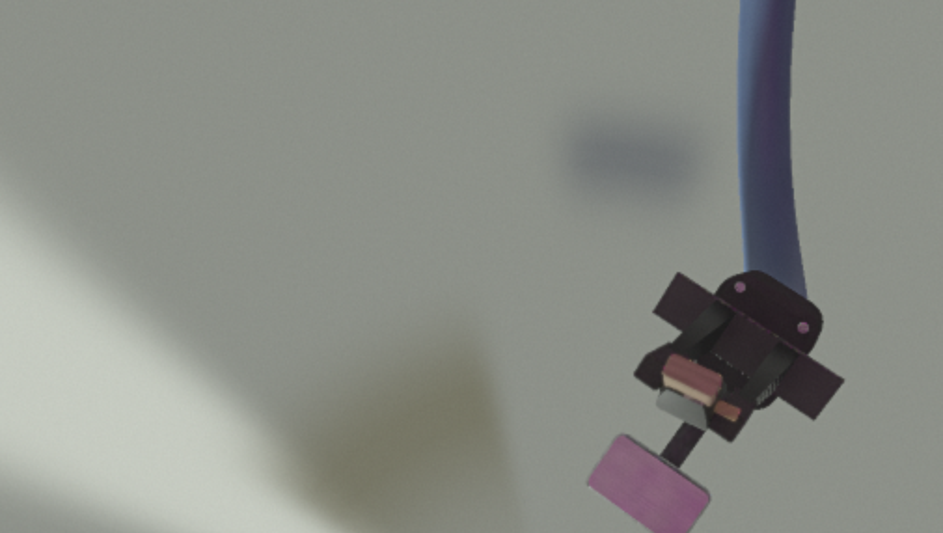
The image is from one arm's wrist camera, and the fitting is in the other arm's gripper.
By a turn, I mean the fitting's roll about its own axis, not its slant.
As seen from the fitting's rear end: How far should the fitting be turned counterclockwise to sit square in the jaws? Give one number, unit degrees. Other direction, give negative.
9
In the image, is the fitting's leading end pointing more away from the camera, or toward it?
Toward
